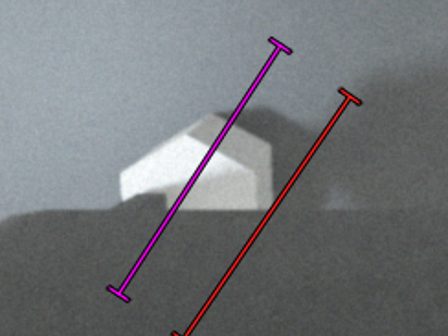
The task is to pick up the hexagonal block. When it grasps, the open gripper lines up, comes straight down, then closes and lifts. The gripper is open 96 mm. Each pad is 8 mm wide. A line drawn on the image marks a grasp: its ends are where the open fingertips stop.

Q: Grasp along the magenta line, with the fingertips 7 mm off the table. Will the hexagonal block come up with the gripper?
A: Yes
